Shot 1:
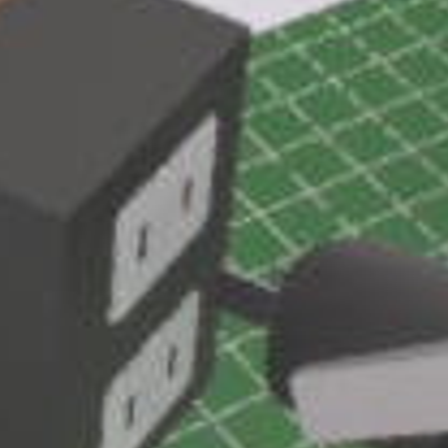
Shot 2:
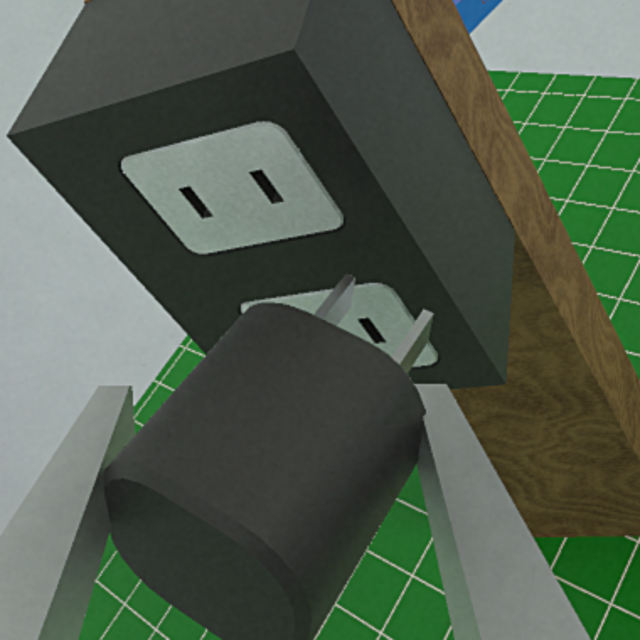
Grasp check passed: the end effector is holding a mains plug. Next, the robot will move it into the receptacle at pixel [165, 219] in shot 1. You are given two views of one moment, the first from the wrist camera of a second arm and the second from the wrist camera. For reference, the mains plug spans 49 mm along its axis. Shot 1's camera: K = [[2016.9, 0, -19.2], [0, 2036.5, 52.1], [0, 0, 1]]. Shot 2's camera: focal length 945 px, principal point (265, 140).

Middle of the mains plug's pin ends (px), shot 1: (243, 282)
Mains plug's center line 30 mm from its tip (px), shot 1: (391, 348)
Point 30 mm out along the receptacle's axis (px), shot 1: (348, 303)
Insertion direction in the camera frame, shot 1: [-0.82, -0.36, 0.45]
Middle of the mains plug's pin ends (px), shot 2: (387, 306)
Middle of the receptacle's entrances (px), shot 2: (230, 194)
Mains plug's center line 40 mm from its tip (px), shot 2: (237, 513)
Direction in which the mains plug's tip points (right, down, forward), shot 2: [0.54, -0.50, 0.67]
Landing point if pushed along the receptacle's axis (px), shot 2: (393, 272)
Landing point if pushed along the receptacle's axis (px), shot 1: (208, 266)
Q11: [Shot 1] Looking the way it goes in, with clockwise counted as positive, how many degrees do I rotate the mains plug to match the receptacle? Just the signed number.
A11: -28
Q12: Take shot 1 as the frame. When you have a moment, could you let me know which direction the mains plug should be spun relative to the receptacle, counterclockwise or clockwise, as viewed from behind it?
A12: Counterclockwise
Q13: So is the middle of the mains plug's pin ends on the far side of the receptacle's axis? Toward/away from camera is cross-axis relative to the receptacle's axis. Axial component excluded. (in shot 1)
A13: Yes
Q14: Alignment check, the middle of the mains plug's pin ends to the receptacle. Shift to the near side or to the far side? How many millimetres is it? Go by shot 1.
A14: Near side, 28 mm
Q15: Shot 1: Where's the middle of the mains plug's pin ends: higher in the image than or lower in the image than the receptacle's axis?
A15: Lower
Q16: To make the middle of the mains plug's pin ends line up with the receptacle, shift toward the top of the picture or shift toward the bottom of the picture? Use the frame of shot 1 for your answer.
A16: Up
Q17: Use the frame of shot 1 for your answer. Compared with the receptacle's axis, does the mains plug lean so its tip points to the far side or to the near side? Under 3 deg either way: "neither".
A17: Far side
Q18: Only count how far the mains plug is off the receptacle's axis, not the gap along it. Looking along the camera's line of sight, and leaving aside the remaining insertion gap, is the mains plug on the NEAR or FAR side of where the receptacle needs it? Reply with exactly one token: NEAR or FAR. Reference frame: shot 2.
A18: FAR
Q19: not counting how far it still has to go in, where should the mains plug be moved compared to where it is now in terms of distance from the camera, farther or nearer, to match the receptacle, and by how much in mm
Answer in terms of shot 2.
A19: nearer, 9 mm
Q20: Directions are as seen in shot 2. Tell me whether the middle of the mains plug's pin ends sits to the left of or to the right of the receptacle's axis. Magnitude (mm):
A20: Right, 27 mm
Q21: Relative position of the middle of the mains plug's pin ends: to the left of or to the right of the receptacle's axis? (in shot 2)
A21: Right
